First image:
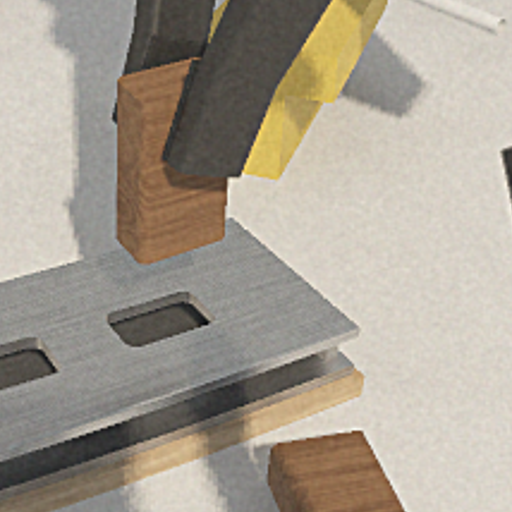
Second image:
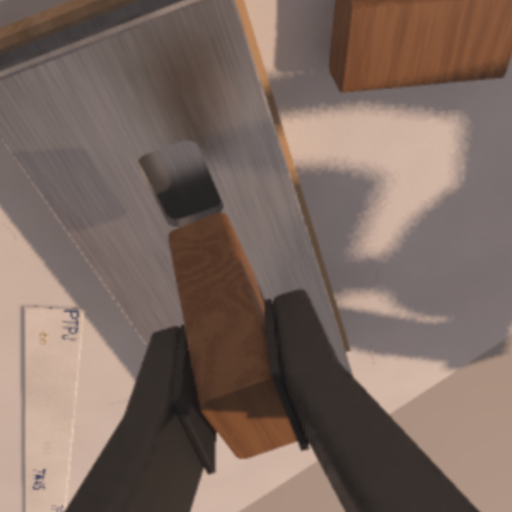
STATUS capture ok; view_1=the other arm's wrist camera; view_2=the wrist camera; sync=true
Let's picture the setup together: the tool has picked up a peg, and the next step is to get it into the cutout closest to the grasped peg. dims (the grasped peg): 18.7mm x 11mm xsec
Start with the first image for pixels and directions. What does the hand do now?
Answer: Tilt the peg's tail end 4° away from the camera, pivoting on its tip. Move the peg 1.4 mm left and 3.6 mm away from the camera. Then push it straight in.

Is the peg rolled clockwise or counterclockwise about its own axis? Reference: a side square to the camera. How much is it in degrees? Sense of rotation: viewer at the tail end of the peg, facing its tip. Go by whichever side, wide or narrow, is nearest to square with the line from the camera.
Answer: counterclockwise, 32°
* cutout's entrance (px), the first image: [160, 318]
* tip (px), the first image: [170, 236]
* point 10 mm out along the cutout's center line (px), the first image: [161, 277]
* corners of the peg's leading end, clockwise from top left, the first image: [112, 235], [197, 208], [228, 238], [141, 266]
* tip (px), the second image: [212, 256]
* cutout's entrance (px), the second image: [182, 186]
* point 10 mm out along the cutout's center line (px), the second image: [186, 218]
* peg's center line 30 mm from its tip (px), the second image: [250, 400]
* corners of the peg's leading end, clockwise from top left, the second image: [164, 233], [224, 209], [256, 277], [202, 297]
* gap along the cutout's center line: 21.8 mm
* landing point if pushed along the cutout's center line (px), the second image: [200, 182]
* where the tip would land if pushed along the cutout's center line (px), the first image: [167, 329]

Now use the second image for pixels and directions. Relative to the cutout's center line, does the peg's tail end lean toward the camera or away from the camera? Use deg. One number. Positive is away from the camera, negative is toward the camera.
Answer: 1
